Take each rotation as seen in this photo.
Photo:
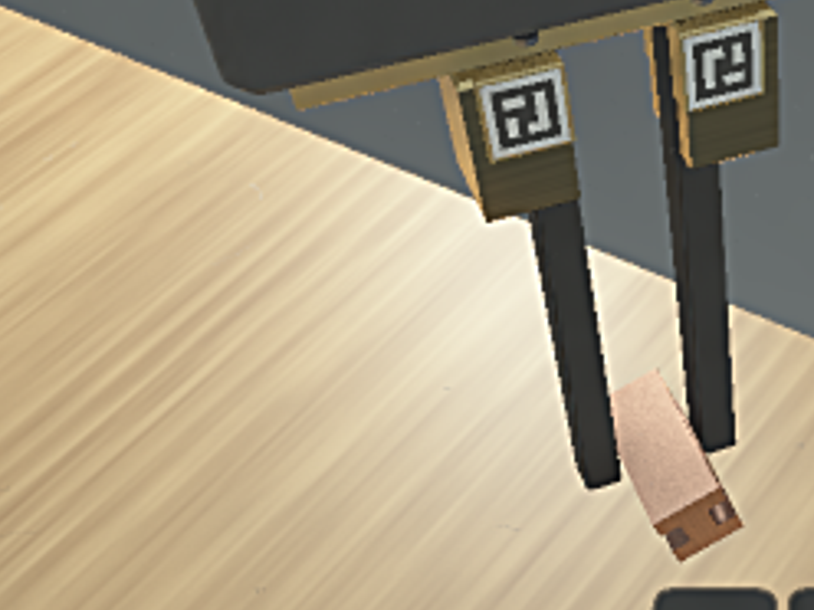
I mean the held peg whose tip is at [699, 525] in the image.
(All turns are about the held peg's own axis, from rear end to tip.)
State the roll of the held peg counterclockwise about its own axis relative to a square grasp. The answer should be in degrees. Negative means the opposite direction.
19
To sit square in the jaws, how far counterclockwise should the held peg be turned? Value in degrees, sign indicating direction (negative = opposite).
-19
